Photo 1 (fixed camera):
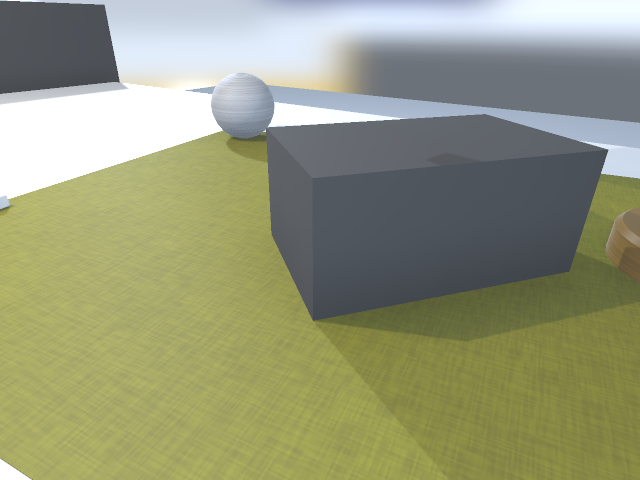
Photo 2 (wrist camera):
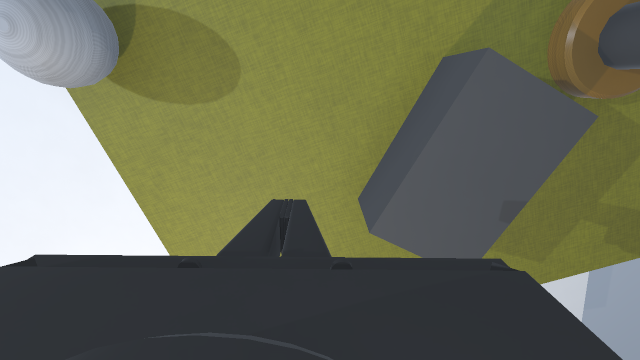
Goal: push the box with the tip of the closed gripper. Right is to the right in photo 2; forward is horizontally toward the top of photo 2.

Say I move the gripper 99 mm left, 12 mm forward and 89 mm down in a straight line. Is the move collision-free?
Yes.
